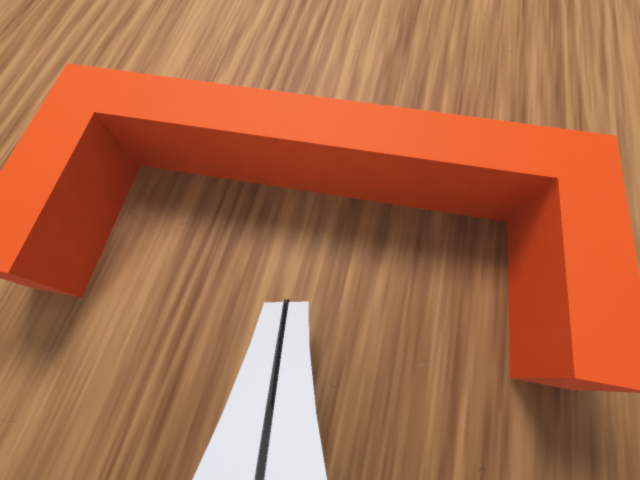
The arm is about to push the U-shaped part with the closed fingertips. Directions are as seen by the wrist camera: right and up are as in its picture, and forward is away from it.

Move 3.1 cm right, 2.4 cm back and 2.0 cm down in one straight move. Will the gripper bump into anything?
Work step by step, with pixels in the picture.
Path of the gripper's tip: (288, 314) to (421, 430)
Height above the table: 0.7 cm to 2.2 cm
Nothing is in the way.
Answer: No

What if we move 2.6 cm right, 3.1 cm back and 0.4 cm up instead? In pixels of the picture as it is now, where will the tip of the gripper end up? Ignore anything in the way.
(409, 332)

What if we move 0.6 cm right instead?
(309, 314)

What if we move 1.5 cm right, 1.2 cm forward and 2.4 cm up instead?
(338, 230)
